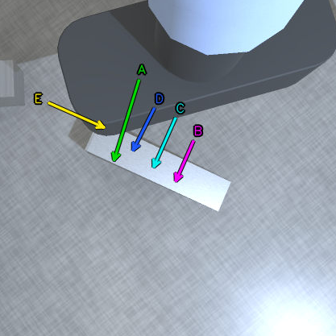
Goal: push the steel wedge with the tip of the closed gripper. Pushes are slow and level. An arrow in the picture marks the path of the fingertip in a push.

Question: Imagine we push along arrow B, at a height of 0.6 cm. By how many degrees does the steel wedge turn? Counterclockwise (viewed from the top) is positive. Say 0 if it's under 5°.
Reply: -23
